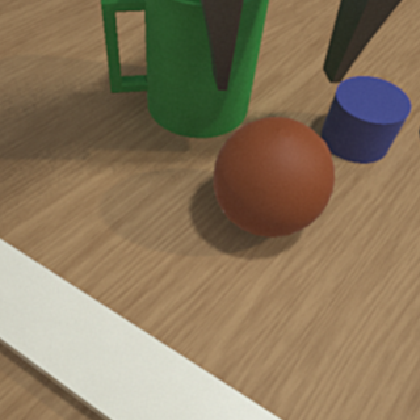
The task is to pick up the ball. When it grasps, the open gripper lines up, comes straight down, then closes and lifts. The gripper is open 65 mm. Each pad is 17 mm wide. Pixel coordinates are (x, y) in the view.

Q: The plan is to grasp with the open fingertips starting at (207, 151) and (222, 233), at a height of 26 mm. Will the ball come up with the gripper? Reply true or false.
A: false
